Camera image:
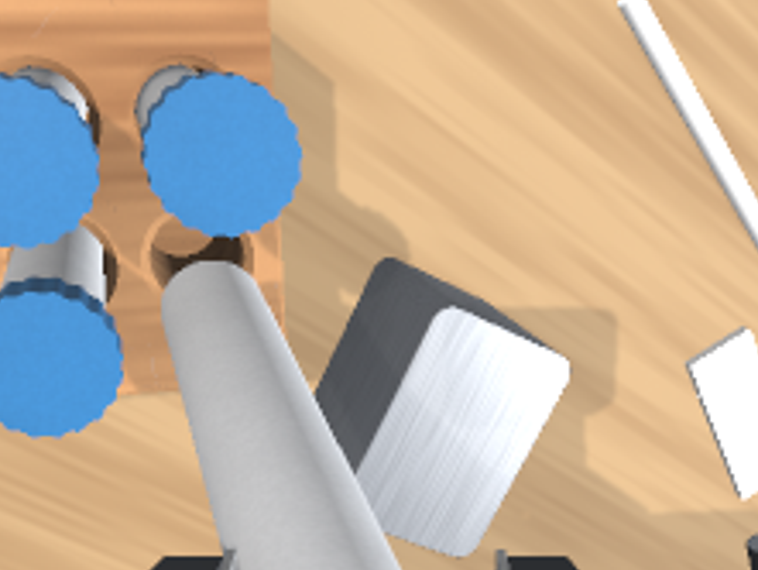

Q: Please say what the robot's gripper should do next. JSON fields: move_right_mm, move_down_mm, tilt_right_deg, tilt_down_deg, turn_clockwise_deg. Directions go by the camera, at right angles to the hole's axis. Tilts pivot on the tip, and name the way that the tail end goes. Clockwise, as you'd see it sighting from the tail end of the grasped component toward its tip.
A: {"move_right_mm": 1.1, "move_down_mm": 0.0, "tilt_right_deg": -1, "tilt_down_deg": -7, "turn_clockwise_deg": 0}
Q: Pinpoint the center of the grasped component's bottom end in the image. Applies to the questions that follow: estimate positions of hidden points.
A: x=211, y=307
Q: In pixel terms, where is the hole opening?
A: x=198, y=260
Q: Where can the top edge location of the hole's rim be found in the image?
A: x=194, y=212
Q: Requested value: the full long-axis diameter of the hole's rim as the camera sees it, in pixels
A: 96 px
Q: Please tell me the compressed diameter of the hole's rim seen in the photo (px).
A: 93 px
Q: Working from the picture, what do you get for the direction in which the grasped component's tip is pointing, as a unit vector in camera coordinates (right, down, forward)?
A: [-0.30, -0.50, 0.81]
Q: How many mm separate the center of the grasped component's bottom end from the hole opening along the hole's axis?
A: Hard to tell when looking along the axis: roughly 18 to 38 mm. A look from the side would help.
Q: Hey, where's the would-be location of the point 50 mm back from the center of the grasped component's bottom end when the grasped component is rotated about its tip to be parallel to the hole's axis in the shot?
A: x=261, y=425
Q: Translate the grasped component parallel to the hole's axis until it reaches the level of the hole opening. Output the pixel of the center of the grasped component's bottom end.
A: x=192, y=260
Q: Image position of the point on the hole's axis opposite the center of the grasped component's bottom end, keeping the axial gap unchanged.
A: x=218, y=306
